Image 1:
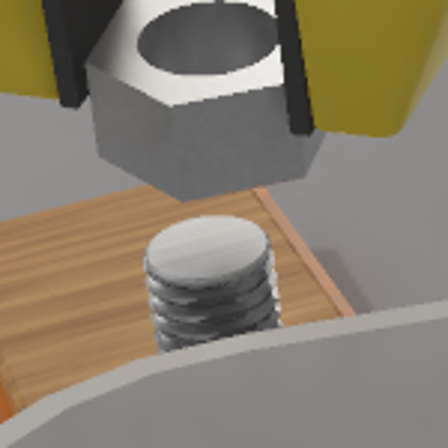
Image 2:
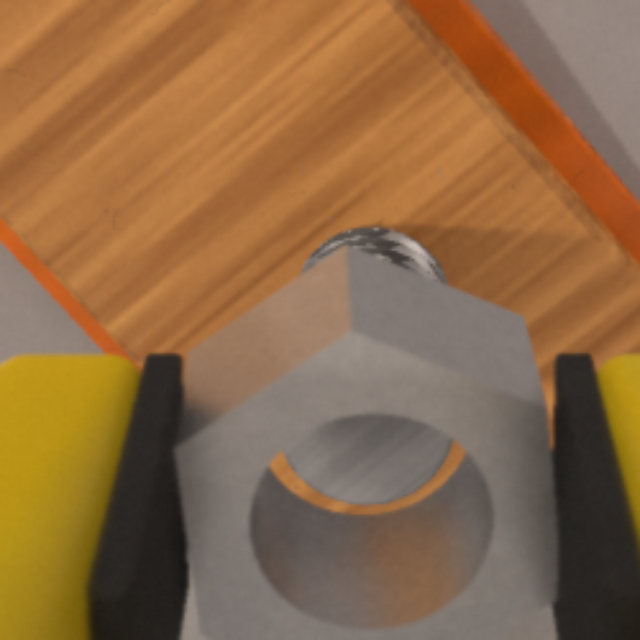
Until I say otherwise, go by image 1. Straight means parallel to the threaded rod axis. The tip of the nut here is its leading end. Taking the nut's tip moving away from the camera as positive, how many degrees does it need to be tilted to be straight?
-5°

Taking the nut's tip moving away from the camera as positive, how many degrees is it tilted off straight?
5°

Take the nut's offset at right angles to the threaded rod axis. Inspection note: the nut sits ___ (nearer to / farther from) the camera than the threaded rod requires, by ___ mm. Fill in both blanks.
Farther from, 4.3 mm

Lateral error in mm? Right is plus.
2.4 mm
